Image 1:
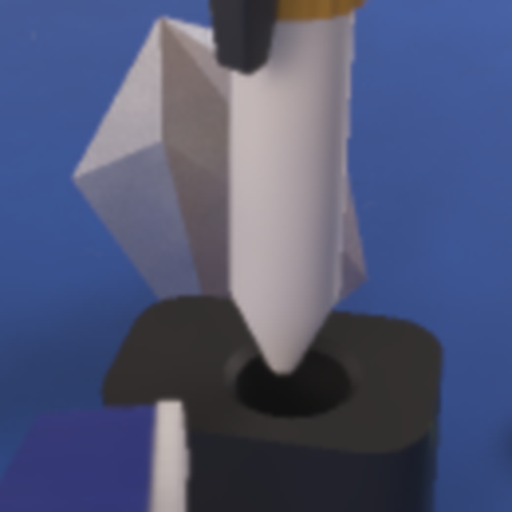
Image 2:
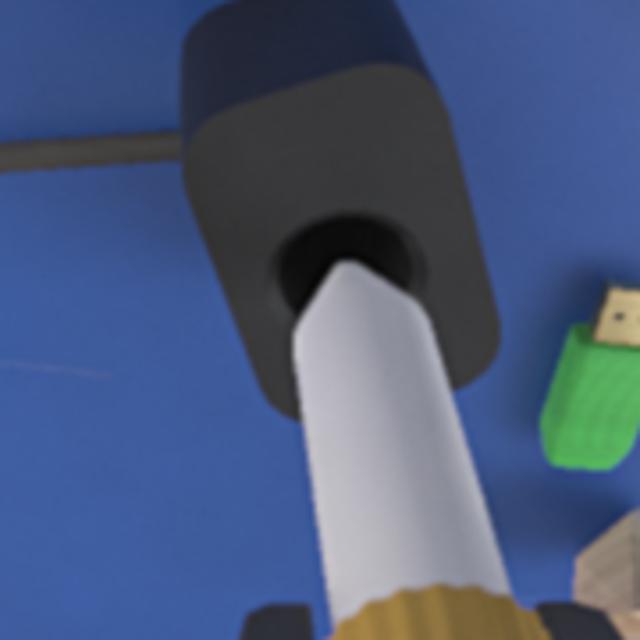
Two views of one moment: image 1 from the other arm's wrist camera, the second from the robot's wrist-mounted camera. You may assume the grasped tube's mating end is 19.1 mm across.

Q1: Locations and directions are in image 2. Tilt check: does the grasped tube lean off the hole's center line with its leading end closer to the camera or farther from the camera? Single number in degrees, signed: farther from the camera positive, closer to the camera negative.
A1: -2
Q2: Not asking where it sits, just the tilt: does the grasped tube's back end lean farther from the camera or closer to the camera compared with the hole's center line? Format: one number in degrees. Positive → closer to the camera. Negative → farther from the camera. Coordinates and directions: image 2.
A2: -2
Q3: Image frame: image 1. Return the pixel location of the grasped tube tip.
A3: (283, 364)
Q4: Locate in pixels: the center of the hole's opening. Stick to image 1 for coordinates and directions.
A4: (292, 373)
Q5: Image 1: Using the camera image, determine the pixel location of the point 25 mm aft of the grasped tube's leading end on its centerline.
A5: (286, 250)
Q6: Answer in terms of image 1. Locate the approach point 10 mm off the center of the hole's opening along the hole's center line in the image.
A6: (292, 328)
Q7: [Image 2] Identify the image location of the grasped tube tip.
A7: (347, 275)
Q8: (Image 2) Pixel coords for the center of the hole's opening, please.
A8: (346, 281)
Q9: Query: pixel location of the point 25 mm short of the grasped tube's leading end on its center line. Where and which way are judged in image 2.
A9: (369, 376)
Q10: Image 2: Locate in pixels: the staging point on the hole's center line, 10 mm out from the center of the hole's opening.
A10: (354, 316)
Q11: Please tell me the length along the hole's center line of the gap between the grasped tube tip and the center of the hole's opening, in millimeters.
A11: 1.4
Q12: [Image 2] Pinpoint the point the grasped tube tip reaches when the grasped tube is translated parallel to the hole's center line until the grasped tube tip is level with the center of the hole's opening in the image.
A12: (346, 271)
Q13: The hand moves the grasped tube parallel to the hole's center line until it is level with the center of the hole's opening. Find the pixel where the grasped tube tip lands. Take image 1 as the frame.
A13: (283, 370)
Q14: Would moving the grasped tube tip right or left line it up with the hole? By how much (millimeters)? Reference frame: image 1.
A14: 1.7 mm right
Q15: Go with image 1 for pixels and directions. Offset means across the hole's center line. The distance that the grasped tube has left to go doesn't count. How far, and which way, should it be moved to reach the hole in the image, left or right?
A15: 1.7 mm right
